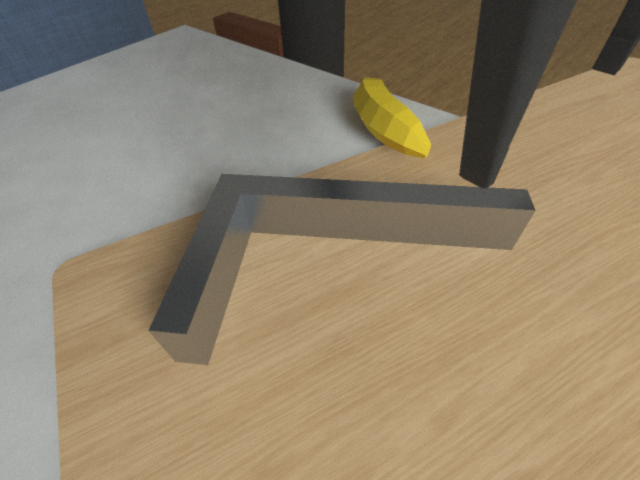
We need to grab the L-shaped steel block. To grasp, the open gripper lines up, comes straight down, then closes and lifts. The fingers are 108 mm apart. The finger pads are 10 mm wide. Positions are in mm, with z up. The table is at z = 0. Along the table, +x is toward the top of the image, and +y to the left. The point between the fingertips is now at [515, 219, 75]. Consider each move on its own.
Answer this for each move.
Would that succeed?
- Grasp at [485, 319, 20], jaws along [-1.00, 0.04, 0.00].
Yes.
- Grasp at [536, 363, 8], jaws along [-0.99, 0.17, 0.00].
No.
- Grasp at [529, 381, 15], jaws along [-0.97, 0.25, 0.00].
No.
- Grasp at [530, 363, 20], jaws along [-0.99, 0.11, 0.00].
No.
